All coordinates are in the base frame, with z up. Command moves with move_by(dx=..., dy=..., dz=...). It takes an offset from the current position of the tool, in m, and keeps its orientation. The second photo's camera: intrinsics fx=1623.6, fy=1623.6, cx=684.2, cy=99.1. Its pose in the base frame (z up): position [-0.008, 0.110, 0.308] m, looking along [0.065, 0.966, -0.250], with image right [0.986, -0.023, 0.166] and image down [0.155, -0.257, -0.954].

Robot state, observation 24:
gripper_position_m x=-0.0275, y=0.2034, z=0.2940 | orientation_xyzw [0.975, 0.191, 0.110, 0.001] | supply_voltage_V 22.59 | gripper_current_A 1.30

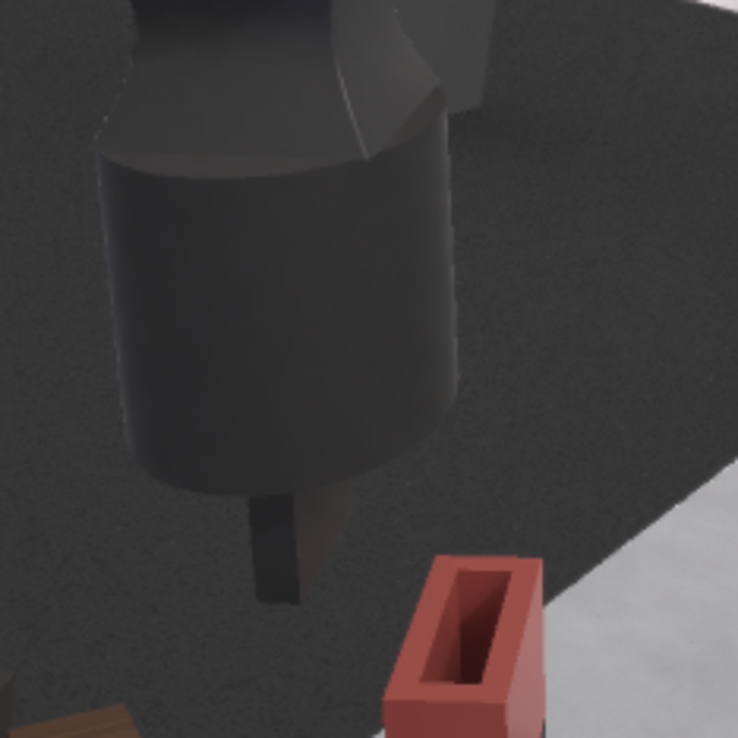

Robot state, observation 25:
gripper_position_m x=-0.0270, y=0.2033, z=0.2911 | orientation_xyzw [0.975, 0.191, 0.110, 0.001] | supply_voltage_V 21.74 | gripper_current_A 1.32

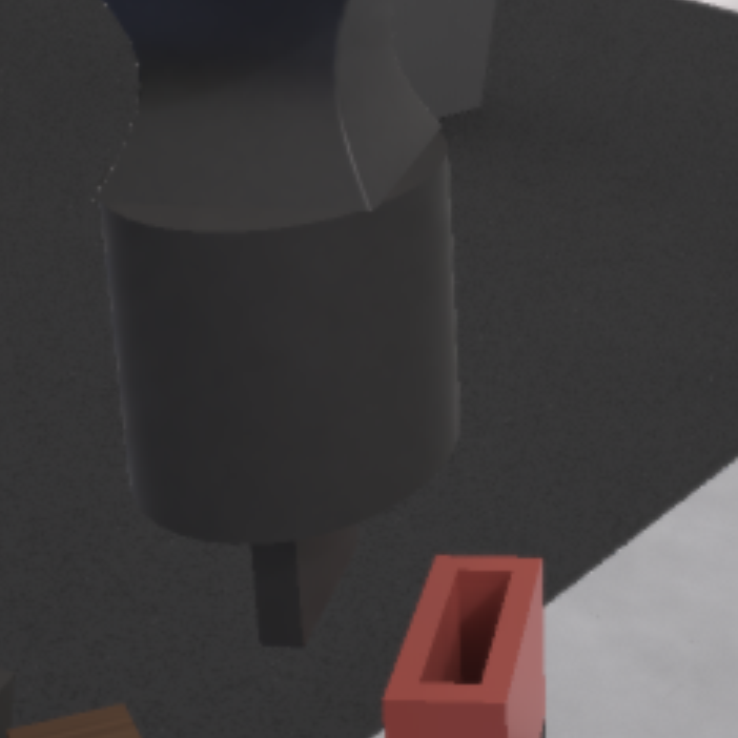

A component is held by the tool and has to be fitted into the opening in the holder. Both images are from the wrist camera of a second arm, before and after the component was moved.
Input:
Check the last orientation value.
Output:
[0.975, 0.191, 0.110, 0.001]
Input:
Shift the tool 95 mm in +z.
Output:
move_by(dx=0.0000, dy=0.0000, dz=0.0950)
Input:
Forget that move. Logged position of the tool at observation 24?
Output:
x=-0.0275, y=0.2034, z=0.2940
